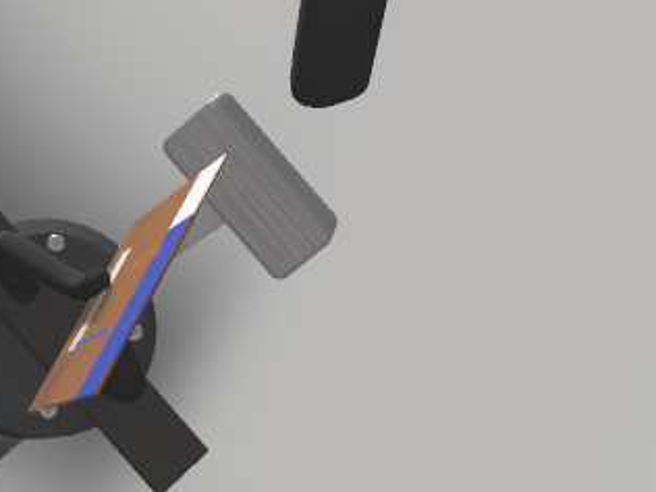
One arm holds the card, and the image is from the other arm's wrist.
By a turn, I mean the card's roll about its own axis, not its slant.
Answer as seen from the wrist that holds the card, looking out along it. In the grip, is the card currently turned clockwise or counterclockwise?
clockwise
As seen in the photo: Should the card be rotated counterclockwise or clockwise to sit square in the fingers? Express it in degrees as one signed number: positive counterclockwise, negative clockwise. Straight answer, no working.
-18.6
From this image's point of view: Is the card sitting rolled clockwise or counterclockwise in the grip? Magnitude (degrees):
counterclockwise, 18.6°
